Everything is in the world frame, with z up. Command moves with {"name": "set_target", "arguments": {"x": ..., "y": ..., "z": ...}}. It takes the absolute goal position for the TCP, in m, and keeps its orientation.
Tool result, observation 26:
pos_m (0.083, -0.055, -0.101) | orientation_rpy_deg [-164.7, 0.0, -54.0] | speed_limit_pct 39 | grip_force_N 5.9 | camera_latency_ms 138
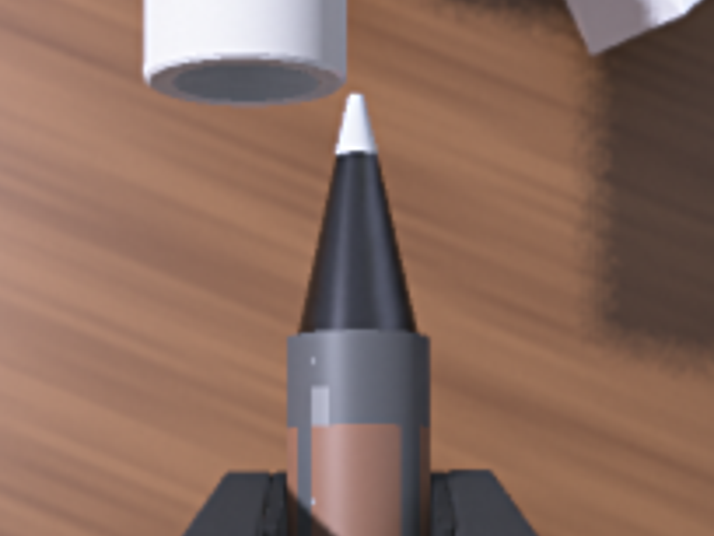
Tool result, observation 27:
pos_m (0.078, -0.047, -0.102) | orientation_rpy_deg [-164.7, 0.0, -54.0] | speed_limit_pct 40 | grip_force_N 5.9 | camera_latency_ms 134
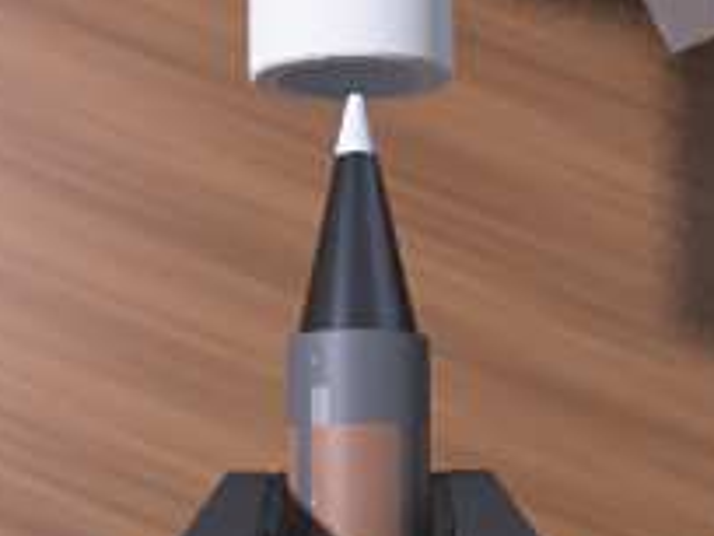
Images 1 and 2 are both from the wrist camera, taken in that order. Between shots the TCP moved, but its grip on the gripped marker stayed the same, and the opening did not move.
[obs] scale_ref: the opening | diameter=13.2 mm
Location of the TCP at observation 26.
(0.083, -0.055, -0.101)
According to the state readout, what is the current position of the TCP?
(0.078, -0.047, -0.102)
